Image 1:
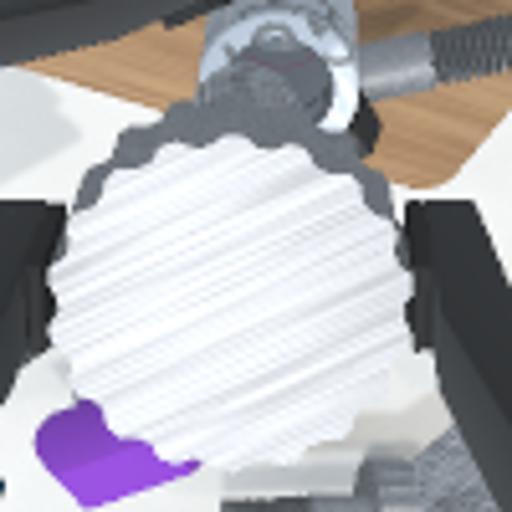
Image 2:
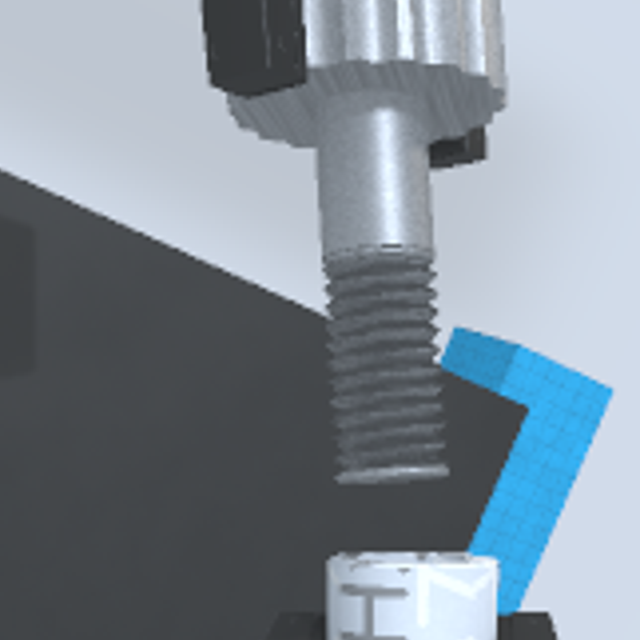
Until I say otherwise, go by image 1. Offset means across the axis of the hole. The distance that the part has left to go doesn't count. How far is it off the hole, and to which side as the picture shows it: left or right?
4 mm to the left
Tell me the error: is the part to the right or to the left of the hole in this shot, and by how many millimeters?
To the left, 4 millimeters
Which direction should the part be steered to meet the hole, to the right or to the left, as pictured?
It should be steered to the right.
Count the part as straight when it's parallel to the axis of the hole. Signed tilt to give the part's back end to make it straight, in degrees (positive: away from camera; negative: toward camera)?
+6°
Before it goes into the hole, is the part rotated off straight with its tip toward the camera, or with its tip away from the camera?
It's rotated with its tip away from the camera.
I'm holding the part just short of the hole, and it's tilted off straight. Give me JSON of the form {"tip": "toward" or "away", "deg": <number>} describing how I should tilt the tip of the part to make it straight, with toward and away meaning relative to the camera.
{"tip": "toward", "deg": 6}
